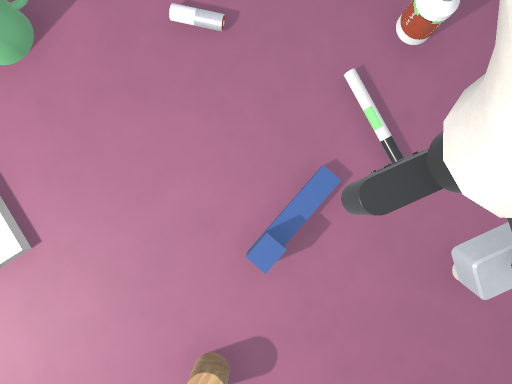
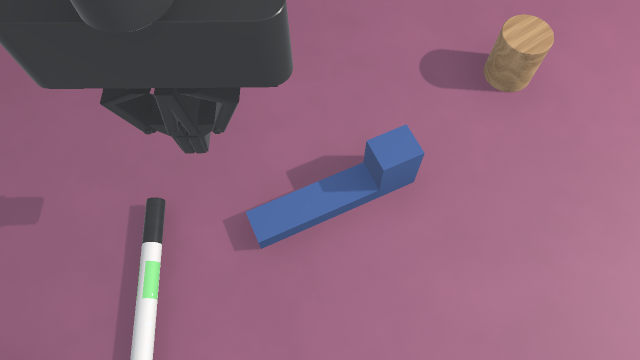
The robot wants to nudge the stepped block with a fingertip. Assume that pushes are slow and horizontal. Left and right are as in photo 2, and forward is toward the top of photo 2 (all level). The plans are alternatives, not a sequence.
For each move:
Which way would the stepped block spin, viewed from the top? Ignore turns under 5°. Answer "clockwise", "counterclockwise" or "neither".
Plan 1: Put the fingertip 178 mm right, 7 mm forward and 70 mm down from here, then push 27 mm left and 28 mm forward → counterclockwise
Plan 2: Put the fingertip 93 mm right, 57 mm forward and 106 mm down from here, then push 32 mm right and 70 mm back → clockwise
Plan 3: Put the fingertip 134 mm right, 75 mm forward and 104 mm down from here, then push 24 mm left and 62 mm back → clockwise
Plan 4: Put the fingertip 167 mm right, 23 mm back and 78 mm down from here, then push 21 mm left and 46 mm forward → counterclockwise
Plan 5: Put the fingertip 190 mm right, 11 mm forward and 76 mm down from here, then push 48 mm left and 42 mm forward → counterclockwise
